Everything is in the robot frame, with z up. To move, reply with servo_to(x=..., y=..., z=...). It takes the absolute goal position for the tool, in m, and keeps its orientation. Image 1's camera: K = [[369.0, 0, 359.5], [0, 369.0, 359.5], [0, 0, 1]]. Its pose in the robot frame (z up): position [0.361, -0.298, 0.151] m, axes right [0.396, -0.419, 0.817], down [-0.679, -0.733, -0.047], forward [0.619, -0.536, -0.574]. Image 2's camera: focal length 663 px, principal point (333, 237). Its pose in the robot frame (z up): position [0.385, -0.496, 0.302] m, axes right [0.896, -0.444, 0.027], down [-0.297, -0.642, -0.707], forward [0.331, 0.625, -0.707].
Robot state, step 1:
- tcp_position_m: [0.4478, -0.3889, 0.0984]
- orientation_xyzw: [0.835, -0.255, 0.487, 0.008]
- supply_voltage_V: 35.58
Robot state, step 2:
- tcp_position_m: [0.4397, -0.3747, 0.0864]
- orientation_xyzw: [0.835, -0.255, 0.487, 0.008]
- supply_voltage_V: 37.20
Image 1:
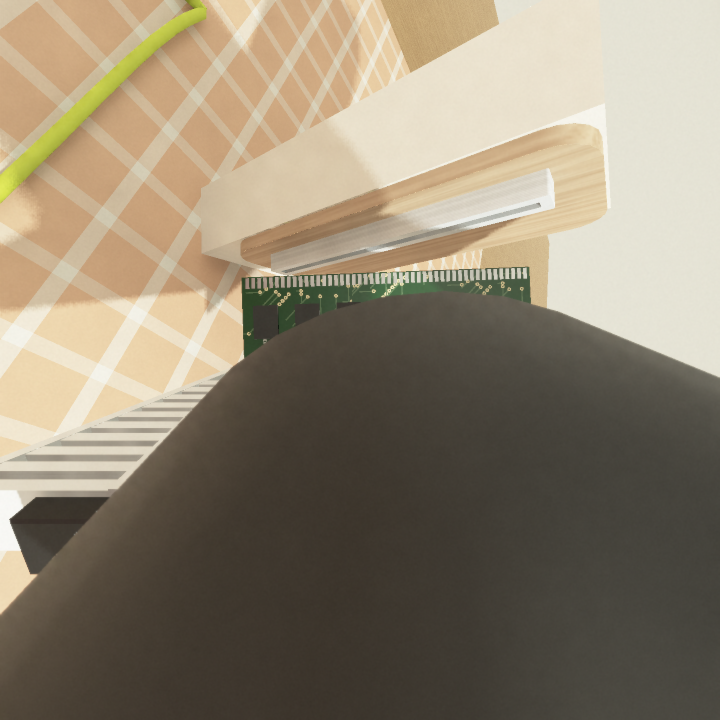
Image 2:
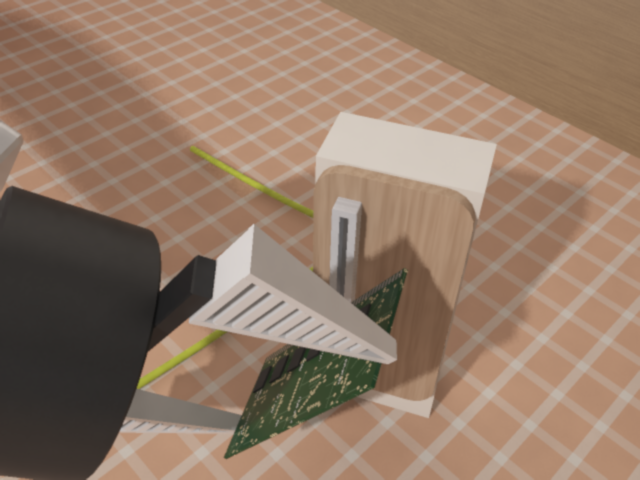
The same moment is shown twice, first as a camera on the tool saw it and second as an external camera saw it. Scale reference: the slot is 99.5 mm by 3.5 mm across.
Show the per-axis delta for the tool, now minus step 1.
[-0.0081, 0.0142, -0.0120]
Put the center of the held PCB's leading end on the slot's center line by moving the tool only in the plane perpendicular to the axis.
servo_to(x=0.4408, y=-0.3758, z=0.0850)
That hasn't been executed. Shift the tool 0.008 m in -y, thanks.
servo_to(x=0.4397, y=-0.3827, z=0.0864)
